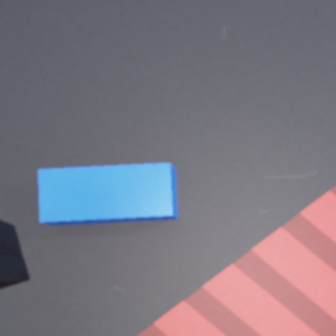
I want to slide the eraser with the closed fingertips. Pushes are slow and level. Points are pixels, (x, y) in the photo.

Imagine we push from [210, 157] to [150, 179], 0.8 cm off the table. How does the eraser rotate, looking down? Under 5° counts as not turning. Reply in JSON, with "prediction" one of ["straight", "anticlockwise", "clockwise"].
{"prediction": "straight"}
